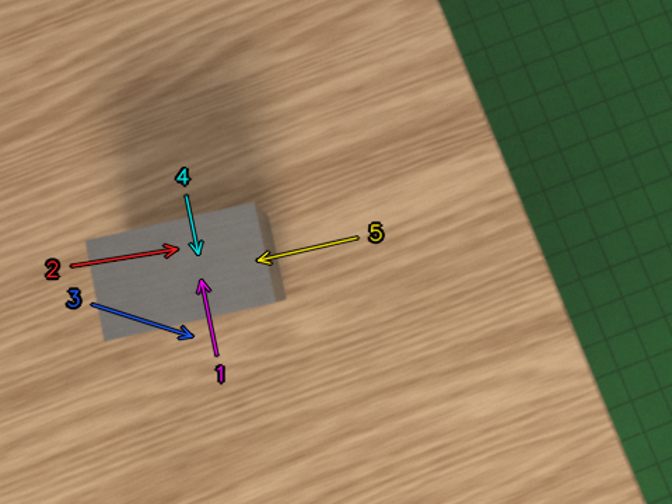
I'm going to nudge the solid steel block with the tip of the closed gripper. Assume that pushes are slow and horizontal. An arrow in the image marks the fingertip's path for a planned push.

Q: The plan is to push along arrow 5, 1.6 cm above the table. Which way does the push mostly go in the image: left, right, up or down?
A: left

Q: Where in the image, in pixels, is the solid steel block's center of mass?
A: (194, 272)

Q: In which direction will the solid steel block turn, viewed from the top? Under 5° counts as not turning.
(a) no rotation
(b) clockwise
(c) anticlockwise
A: a
